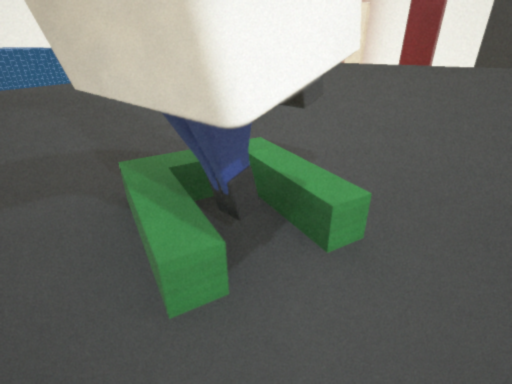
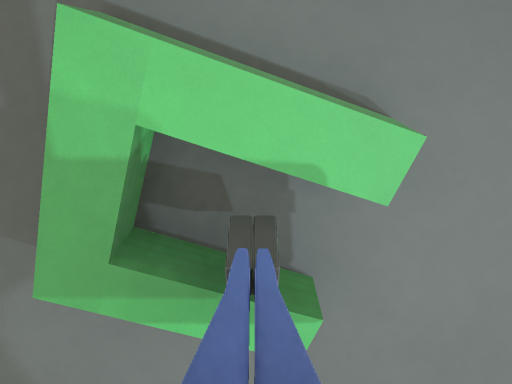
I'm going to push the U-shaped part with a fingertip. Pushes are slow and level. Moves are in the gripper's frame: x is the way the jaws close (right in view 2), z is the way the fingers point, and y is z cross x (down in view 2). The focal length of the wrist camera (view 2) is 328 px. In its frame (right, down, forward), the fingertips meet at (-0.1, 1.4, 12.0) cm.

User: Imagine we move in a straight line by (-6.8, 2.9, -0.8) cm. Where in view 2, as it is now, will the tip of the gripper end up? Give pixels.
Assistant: (82, 293)

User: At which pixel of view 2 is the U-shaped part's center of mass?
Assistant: (191, 202)

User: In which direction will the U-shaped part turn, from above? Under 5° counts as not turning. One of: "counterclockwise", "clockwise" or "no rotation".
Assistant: clockwise

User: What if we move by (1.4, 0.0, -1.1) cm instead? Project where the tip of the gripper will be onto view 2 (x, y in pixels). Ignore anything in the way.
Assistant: (293, 253)
